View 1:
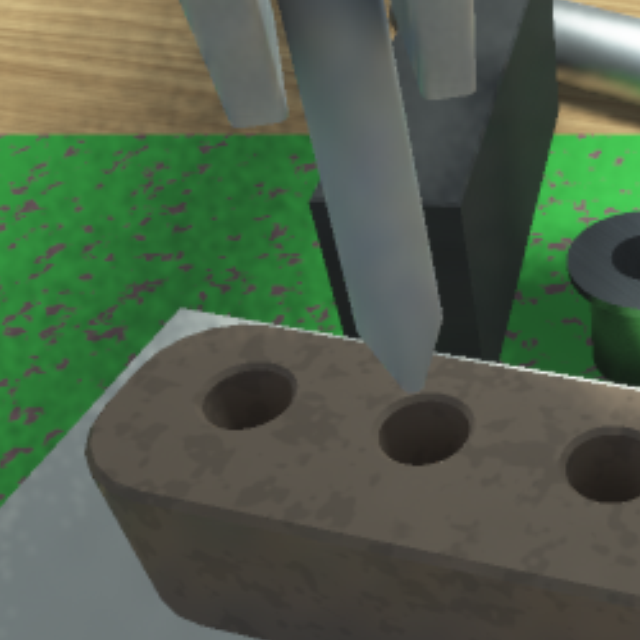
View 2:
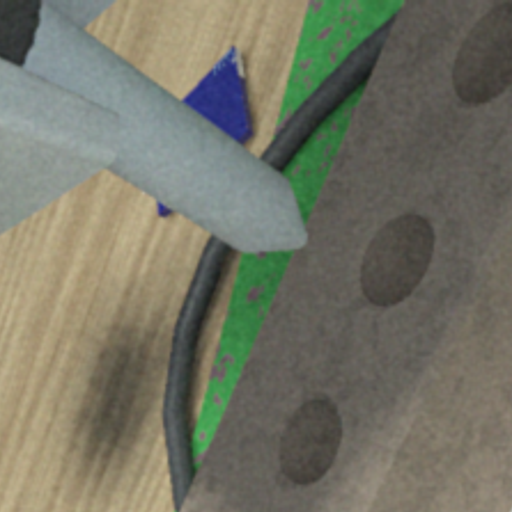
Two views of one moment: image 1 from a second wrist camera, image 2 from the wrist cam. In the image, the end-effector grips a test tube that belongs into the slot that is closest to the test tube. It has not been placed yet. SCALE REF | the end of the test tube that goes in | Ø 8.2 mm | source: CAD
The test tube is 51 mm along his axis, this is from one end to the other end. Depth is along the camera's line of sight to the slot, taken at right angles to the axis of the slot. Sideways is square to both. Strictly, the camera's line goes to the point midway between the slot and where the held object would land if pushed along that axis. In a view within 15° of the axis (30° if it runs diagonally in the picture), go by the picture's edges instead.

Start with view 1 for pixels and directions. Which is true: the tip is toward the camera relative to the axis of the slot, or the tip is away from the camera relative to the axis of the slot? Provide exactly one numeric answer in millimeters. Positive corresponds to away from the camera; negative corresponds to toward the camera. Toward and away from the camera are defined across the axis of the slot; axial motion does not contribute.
-4.2

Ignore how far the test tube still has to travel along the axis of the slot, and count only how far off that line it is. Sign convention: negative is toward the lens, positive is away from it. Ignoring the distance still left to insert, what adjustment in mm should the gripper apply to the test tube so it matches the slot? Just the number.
4.2

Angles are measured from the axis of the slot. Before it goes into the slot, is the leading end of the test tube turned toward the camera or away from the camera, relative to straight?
toward

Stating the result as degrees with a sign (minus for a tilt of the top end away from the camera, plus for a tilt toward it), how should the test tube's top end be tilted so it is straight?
+11°
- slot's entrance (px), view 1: [423, 428]
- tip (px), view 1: [413, 387]
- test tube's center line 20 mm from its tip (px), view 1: [373, 199]
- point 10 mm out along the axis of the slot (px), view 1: [408, 359]
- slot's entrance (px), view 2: [391, 258]
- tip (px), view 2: [299, 239]
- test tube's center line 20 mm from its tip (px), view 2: [179, 159]
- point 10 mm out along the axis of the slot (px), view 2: [327, 227]
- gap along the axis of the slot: 9.8 mm
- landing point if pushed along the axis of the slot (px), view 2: [361, 268]
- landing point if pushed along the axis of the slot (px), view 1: [428, 454]

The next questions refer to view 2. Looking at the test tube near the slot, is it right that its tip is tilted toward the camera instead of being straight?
No

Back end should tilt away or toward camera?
away
